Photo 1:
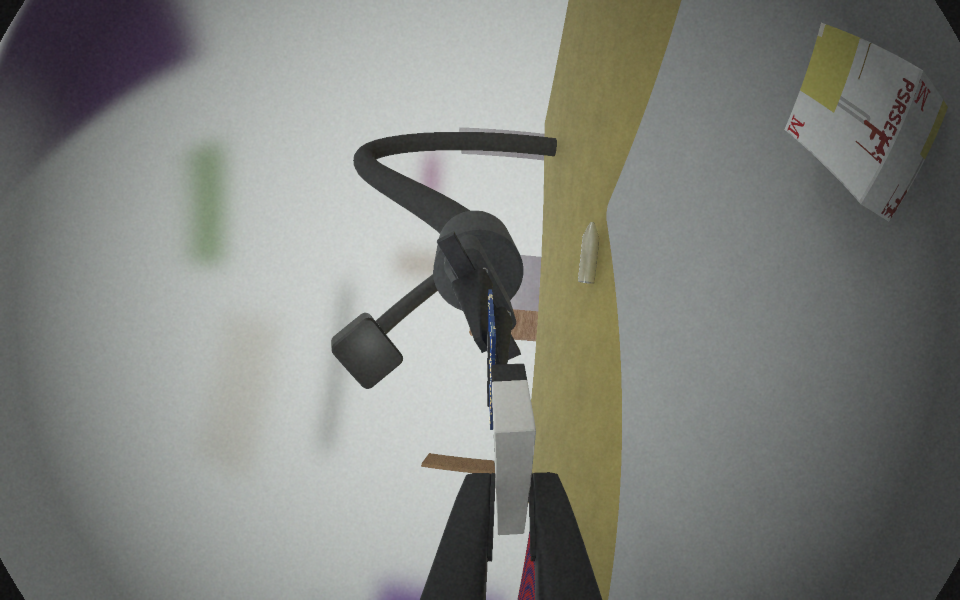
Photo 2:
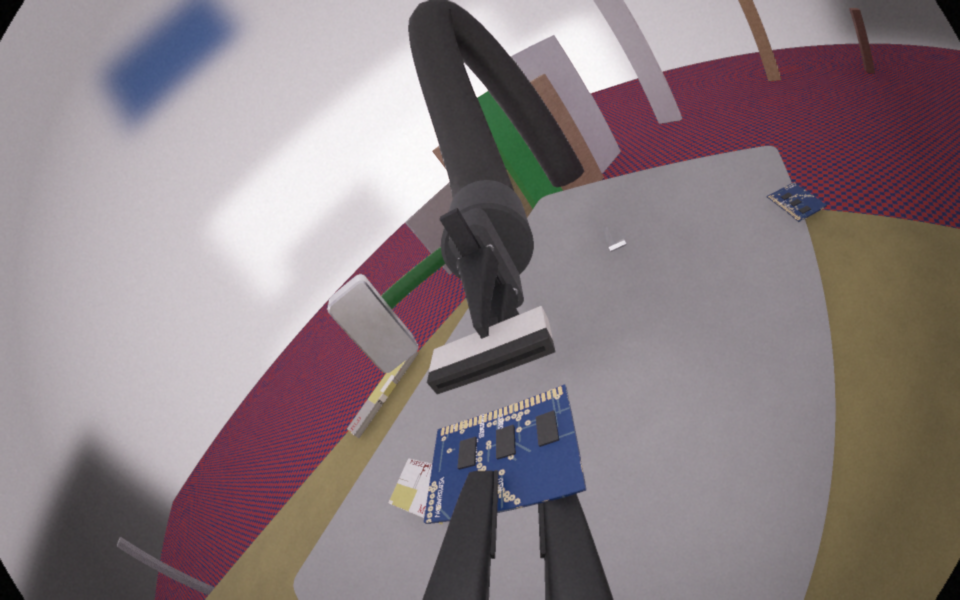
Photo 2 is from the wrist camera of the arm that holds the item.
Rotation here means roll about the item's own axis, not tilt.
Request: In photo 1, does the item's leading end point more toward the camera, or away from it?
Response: toward

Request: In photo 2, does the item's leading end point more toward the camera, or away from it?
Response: away

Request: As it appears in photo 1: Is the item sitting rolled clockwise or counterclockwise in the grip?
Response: clockwise
